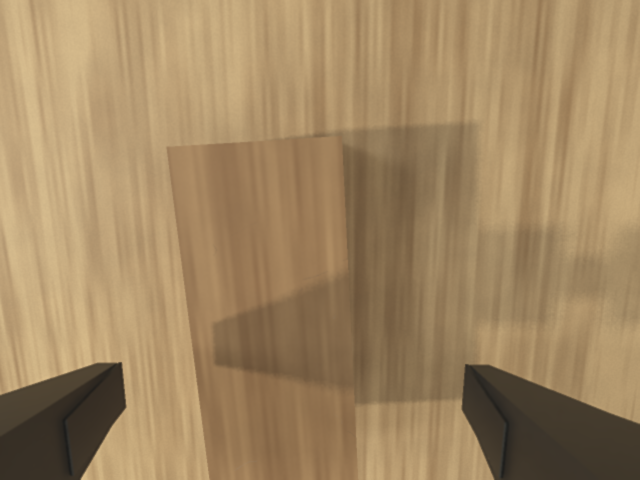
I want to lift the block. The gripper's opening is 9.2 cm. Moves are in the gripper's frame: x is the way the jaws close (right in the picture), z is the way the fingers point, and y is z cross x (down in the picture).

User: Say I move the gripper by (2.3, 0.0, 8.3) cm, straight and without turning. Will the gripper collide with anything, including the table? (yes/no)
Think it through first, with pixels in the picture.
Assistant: Path of the gripper's tip: (293, 385) to (354, 290)
Height above the table: 7.2 cm to -1.1 cm
After 4.5 cm, a finger hits the block at (190, 329).
Answer: yes
